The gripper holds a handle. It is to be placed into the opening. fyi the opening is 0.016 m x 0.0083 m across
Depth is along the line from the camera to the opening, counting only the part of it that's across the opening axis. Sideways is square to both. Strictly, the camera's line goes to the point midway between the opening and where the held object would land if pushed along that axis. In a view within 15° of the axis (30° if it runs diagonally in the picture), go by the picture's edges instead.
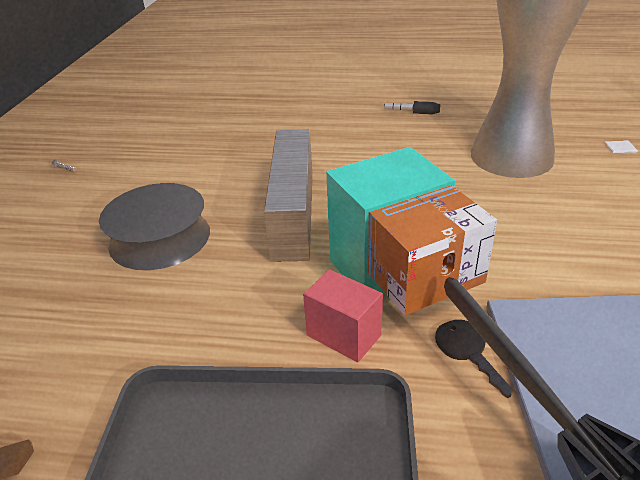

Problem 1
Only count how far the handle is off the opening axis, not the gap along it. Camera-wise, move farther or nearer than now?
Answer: Farther
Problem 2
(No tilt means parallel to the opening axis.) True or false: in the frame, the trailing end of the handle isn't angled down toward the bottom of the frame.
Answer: False
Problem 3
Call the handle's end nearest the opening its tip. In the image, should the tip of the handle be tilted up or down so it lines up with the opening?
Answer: down
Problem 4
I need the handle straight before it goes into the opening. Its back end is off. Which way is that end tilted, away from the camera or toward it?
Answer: Away from the camera.
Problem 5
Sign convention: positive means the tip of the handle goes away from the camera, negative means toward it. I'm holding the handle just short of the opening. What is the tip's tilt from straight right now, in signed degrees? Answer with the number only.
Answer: -7
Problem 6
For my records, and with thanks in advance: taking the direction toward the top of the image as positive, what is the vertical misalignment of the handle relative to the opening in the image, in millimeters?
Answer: -7.3 mm
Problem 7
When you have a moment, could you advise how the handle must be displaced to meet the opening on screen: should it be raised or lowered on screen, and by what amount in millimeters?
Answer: Raised, 7.3 mm
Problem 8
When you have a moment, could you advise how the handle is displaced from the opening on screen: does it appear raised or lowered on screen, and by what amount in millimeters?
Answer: Lowered, 7.3 mm
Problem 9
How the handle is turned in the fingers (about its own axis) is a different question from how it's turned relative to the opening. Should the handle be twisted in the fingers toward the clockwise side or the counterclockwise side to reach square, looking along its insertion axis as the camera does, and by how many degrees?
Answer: the counterclockwise side, 16 degrees
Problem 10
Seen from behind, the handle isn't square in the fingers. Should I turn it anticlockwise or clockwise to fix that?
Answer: anticlockwise
